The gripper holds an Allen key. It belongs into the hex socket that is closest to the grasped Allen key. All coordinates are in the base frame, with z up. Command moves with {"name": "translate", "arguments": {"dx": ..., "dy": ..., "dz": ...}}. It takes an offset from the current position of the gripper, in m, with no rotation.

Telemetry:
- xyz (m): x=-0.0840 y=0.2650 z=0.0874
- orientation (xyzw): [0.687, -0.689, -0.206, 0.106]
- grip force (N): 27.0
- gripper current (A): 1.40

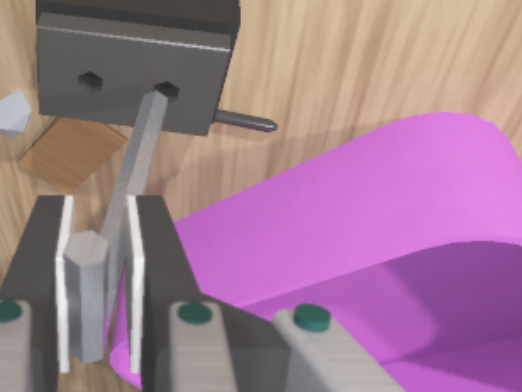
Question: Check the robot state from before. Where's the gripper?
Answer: x=-0.0840 y=0.2650 z=0.0874
